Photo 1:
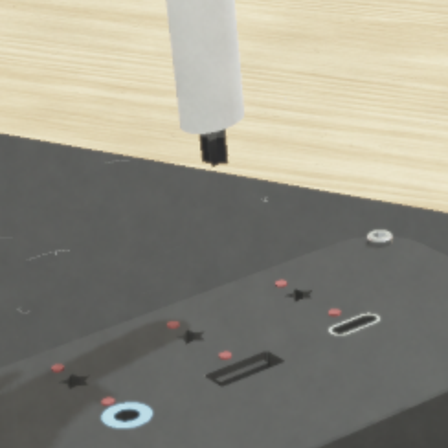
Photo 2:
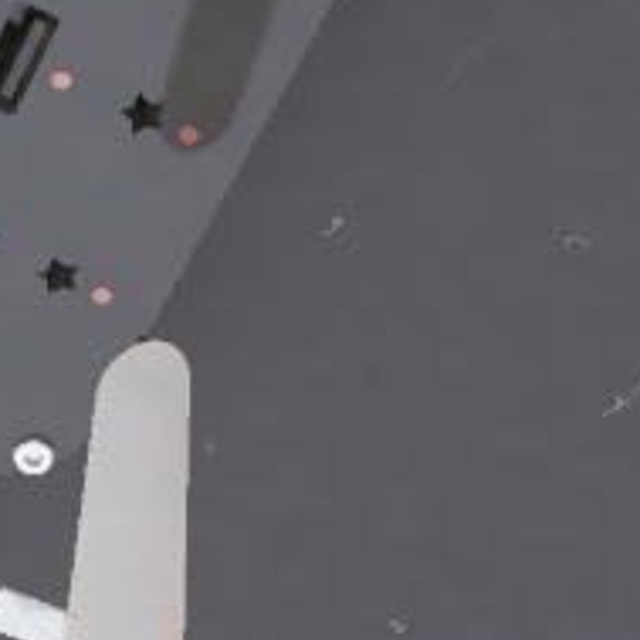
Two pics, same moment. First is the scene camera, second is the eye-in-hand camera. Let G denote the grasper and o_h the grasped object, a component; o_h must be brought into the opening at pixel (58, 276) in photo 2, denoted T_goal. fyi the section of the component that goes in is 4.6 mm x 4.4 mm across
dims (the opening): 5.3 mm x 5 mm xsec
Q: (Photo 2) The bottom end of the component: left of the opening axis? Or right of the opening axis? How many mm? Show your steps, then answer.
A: Tip at (145, 352), opening at (58, 276)
Gap along the axis ≈ 25.8 mm
Pushed straight in, it lands at (148, 223)
Its miss has a component of 85.5 px right
Scale that way ≈ 8.88 px/mm
Offset = 85.5 / 8.88 = 9.6 mm
So: right, 9.6 mm
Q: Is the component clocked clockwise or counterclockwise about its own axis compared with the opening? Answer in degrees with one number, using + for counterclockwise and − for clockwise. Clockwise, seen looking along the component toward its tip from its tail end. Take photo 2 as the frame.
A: 1
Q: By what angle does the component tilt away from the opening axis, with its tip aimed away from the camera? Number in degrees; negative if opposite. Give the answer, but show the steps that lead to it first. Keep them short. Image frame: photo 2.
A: Tip at (145, 352)
30 mm back along its center line: (130, 540)
If it were straight, that would be at (141, 560)
The difference has a component of 18.4 px closer to the camera
At about 9.78 px/mm, that's 18.4 / 9.78 = 1.9 mm
Its tail end leans asin(1.9 / 30) = 4° that way, so its tip points farther from the camera
So: 4
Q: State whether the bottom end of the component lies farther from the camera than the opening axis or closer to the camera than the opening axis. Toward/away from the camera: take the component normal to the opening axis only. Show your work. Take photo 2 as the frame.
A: Photo 2: tip at (145, 352), opening at (58, 276)
Photo 1: tip at (216, 161), opening at (300, 295)
Let g be the gap along the axis, d the offset away from photo 2's camera, and s the offset to the right in photo 2
s ≈ 9.6 mm
In photo 2 it looks 6.5 mm out along the axis: 0.52 g + 0.85 d - 0.04 s = 6.5
In photo 1 it looks 22.7 mm out along the axis: 0.9 g + 0.37 d + 0.24 s = 22.7
Solving: g = 25.8 mm, d = -7.7 mm
So: closer
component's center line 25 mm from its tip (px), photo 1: (202, 17)
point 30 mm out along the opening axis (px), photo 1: (288, 130)
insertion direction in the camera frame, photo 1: [0.03, 0.84, 0.55]
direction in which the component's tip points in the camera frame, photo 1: [0.04, 0.79, 0.61]
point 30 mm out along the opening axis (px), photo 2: (40, 437)
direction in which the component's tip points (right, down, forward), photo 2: [0.00, -0.36, 0.93]
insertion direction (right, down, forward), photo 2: [-0.03, -0.42, 0.91]
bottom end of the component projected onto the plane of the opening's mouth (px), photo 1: (229, 302)
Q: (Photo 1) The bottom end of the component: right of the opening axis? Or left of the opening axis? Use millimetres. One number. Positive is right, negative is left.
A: -12.2
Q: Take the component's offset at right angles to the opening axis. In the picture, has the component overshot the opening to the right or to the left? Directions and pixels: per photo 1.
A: It has overshot to the left.
